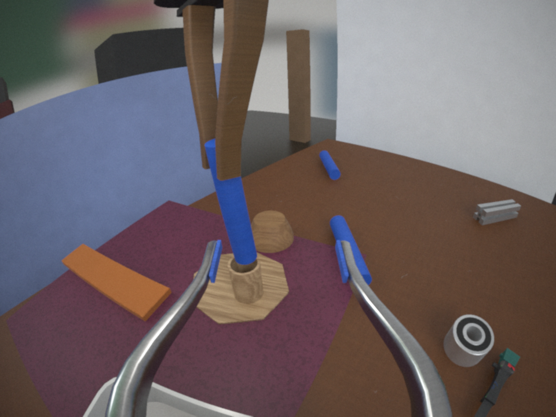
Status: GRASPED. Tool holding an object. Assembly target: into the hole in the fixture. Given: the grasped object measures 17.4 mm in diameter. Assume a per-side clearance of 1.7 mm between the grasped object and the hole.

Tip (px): (245, 256)
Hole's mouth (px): (243, 263)
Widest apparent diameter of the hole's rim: 27 px
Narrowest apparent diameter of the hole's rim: 18 px
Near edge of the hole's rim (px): (245, 272)
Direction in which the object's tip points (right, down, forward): [0.11, 0.82, 0.56]
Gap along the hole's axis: 2.8 mm
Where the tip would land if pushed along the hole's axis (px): (246, 259)
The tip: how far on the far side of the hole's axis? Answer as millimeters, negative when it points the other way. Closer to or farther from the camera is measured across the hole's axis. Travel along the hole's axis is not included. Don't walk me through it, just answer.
4.2
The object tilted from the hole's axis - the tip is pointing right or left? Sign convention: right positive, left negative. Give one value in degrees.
4.6
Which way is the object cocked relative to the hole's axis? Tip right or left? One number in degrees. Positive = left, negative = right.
-4.6
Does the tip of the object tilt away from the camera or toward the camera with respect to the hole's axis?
Away
